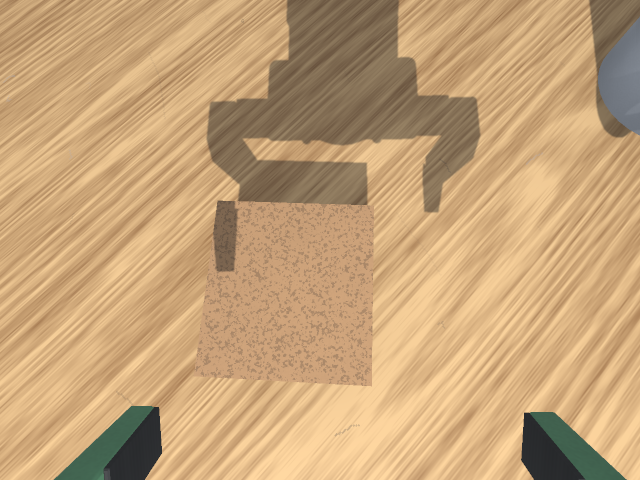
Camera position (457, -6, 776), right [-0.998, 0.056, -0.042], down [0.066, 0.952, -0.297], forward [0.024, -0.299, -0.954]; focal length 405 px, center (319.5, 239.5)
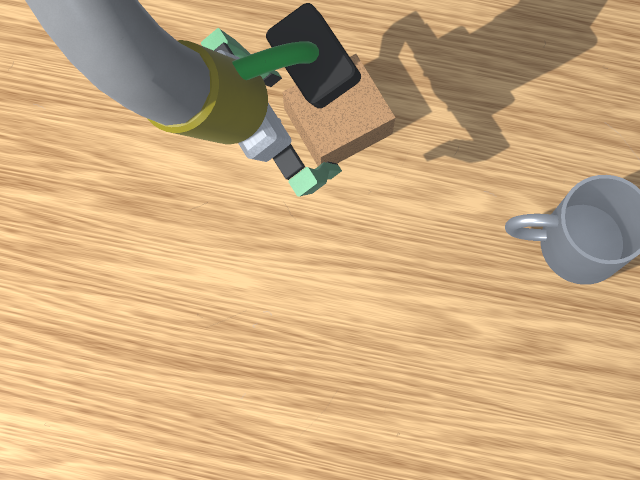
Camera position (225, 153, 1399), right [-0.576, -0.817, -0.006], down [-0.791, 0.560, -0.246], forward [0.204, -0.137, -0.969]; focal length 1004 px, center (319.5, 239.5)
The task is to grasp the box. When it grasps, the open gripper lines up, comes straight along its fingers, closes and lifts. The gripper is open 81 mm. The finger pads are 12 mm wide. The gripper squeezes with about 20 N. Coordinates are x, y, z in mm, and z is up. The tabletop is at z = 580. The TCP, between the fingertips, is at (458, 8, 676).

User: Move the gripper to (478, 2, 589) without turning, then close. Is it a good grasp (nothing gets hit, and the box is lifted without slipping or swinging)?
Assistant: No.

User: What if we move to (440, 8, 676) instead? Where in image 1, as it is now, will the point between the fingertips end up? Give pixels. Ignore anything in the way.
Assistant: (417, 428)
